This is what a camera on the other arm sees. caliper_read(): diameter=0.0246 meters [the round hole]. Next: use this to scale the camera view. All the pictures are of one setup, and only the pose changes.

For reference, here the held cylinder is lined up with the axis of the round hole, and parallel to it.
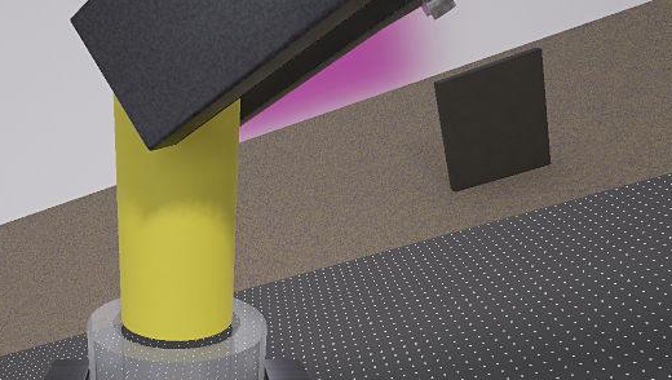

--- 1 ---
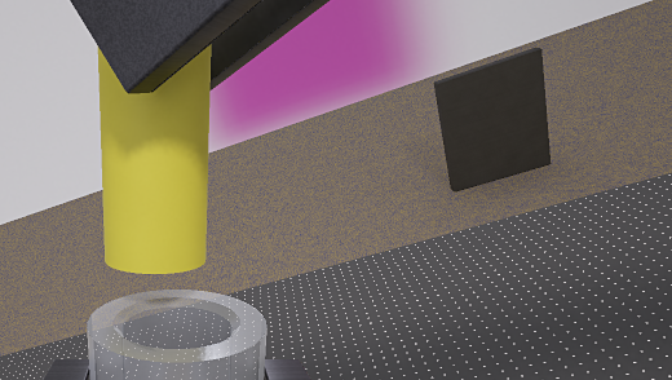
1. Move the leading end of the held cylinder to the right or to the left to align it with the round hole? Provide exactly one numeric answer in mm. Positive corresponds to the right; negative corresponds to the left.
+4.8
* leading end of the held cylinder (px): [155, 259]
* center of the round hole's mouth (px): [176, 320]

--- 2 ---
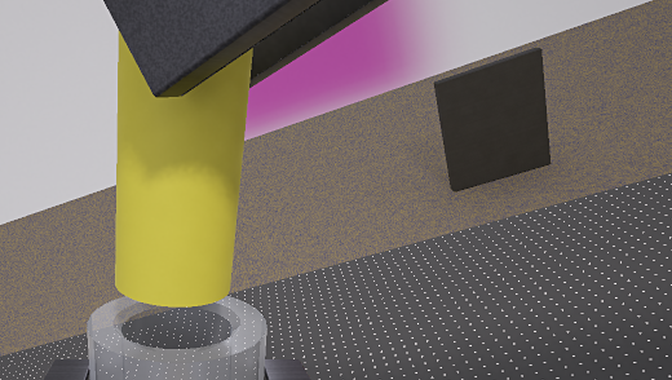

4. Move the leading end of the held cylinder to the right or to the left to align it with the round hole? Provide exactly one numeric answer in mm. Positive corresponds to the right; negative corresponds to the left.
+0.9
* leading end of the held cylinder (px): [172, 283]
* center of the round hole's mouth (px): [176, 320]

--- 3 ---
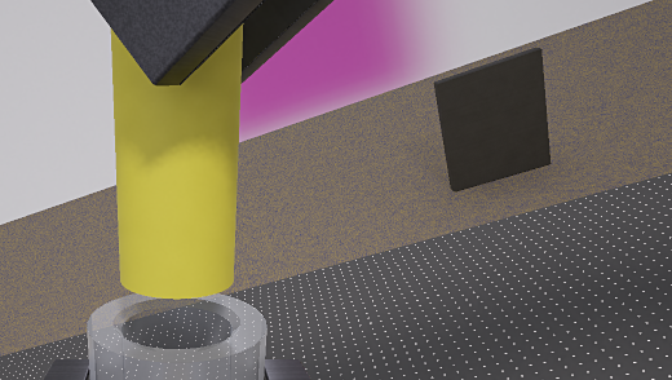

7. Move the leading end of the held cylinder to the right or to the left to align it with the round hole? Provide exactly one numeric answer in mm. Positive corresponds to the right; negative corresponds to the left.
0.0
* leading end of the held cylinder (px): [176, 278]
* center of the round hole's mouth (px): [176, 320]

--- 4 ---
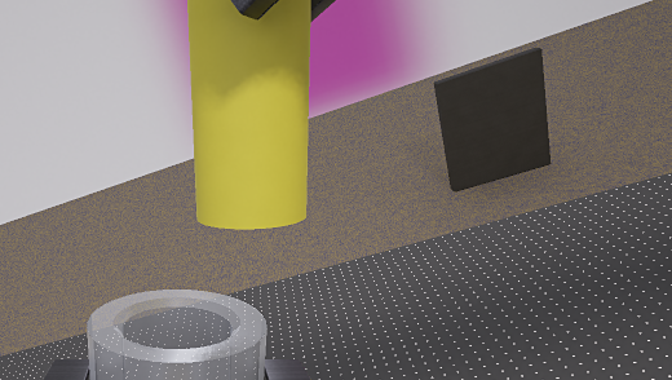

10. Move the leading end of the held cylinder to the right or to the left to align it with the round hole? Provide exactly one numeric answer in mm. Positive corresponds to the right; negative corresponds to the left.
-15.9
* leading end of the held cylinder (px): [250, 216]
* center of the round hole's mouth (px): [176, 320]

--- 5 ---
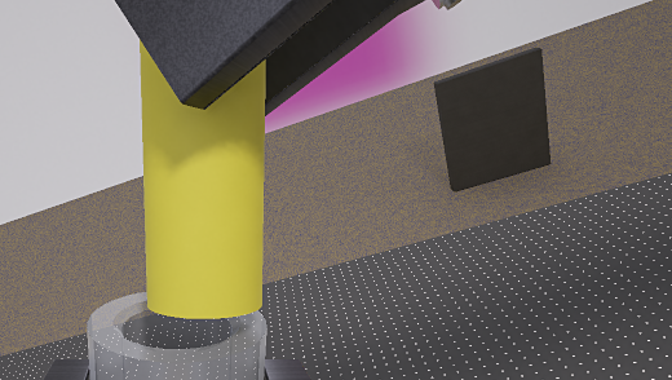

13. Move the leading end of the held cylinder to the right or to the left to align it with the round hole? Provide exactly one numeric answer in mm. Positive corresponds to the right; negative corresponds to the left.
-5.9
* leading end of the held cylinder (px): [204, 303]
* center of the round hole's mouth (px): [176, 320]

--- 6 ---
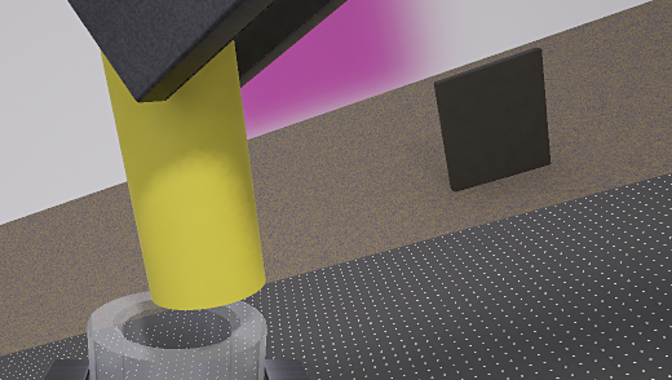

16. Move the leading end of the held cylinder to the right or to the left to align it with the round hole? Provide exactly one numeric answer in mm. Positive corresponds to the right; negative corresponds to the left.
-6.6
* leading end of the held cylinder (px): [207, 286]
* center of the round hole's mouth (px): [176, 320]

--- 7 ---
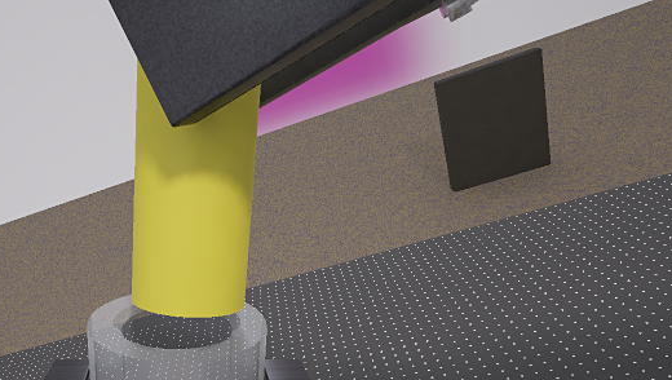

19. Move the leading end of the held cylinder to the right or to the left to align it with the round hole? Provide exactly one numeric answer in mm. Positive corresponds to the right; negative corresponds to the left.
-2.4
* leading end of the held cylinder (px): [187, 300]
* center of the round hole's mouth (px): [176, 320]
